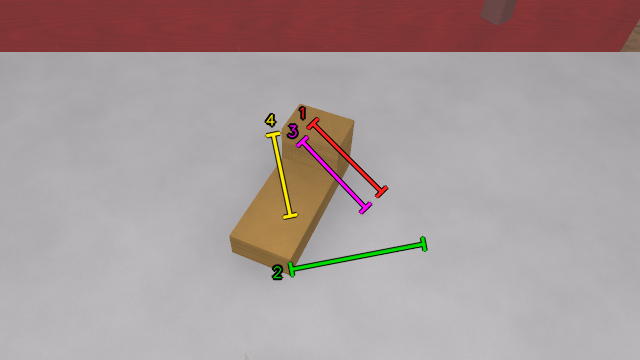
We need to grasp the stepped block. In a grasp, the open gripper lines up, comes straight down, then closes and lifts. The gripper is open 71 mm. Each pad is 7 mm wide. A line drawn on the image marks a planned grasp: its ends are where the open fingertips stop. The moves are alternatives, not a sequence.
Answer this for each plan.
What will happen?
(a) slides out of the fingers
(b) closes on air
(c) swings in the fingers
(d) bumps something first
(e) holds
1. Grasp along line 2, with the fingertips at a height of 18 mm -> b
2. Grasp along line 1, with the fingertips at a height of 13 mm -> a
